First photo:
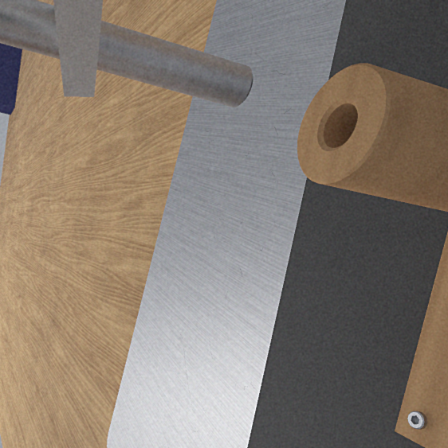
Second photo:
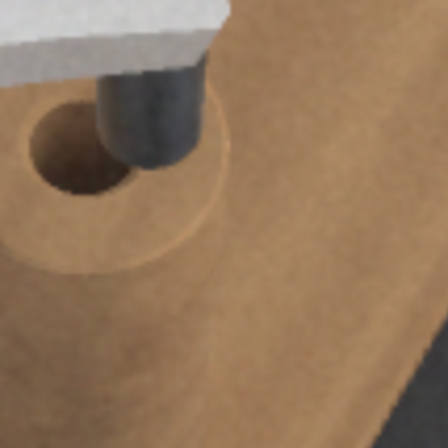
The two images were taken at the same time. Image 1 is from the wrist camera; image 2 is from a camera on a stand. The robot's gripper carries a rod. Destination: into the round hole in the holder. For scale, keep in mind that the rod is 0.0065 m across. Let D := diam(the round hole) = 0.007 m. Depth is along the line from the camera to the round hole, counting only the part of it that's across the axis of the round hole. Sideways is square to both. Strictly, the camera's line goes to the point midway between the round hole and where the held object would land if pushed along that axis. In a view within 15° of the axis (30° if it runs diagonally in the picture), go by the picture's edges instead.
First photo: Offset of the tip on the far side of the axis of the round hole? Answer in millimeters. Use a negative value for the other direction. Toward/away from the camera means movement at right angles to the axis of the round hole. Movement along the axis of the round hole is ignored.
7.4
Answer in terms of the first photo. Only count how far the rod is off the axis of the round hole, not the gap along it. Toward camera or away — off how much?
7.4 mm away from the camera.
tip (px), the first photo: (242, 87)
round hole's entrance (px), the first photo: (336, 125)
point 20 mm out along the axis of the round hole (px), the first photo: (229, 96)
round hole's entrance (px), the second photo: (83, 142)
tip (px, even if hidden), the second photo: (149, 126)
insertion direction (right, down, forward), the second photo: [0.01, 0.47, 0.88]
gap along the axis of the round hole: 14.2 mm
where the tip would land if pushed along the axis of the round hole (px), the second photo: (144, 233)
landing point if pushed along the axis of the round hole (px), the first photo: (313, 107)
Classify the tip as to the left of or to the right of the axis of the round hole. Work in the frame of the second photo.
right
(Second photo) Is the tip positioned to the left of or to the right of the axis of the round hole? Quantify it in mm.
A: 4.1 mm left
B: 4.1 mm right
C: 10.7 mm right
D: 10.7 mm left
B
